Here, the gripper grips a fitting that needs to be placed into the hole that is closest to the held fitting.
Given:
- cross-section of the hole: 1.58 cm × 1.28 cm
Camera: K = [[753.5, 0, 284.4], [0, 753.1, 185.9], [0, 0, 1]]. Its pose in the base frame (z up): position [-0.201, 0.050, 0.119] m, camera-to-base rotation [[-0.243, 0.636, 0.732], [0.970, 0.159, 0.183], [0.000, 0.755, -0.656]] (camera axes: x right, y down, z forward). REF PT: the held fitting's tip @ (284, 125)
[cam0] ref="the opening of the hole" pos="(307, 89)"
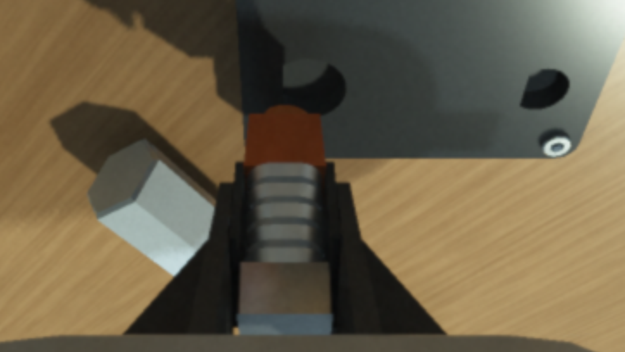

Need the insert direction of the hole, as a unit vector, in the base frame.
[0.00, 0.00, -1.00]

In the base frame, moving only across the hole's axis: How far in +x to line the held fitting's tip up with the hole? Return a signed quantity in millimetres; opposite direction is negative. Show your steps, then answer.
Move right ≈ 4.7 mm, along [-0.26, 0.96, 0.00]
Move away from the camera ≈ -4.9 mm, along [0.96, 0.26, 0.00]
x: 4.7 × -0.26 + -4.9 × 0.96 = -5.9 mm
Final answer: -5.9

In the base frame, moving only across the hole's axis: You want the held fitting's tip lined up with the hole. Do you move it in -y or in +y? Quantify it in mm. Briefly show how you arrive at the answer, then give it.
Move right ≈ 4.7 mm, along [-0.26, 0.96, 0.00]
Move away from the camera ≈ -4.9 mm, along [0.96, 0.26, 0.00]
y: 4.7 × 0.96 + -4.9 × 0.26 = 3.2 mm
Final answer: 3.2 mm +y

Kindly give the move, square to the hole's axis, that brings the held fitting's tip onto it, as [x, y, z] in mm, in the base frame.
[-6.0, 3.2, 0.0]

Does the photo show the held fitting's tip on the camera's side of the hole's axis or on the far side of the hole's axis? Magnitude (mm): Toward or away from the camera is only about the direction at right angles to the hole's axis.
4.9 mm to the far side

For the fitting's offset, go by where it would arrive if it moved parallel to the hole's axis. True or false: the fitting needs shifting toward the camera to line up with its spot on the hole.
True

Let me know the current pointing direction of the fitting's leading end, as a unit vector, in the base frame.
[0.00, 0.00, -1.00]
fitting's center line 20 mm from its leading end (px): (284, 201)
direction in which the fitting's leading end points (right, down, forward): [0.00, -0.76, 0.66]
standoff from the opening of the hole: 5.2 mm
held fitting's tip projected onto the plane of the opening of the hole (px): (284, 108)
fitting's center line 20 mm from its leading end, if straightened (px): (284, 201)
